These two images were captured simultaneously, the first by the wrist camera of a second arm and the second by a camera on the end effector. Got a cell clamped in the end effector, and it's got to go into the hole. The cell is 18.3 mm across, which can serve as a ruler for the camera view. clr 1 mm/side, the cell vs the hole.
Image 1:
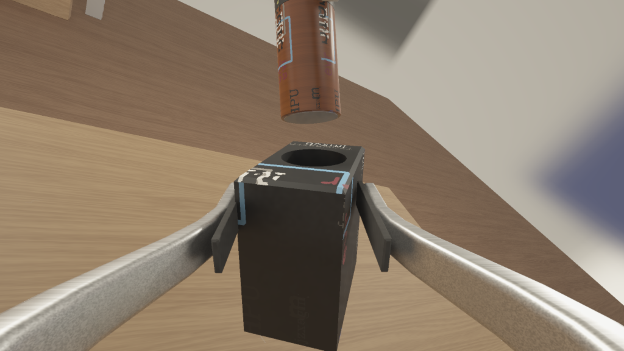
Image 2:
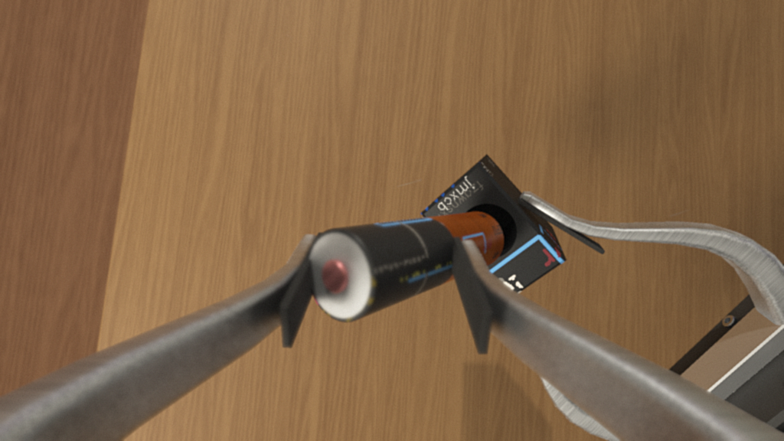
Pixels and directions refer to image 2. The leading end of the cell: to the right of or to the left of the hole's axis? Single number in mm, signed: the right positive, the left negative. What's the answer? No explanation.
-2.5
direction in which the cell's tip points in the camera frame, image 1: [0.06, 1.00, -0.03]
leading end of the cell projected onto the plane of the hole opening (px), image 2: (479, 230)
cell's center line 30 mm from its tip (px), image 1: (305, 21)
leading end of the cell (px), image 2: (477, 239)
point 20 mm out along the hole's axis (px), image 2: (483, 248)
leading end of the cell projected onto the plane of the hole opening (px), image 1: (310, 155)
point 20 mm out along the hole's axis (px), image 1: (315, 90)
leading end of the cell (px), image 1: (310, 118)
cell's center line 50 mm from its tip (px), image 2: (384, 263)
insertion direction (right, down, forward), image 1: [-0.02, 0.95, 0.32]
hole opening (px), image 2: (486, 231)
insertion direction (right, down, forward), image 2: [0.29, -0.22, 0.93]
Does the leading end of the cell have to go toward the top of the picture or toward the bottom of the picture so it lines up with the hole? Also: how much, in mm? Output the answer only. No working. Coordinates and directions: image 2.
down, 0.2 mm
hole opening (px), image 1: (313, 157)
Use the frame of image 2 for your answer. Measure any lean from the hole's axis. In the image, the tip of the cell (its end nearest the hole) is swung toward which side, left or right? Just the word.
right
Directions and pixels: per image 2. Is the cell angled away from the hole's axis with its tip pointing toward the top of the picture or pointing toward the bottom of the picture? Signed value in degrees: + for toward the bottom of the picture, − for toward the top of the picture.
7
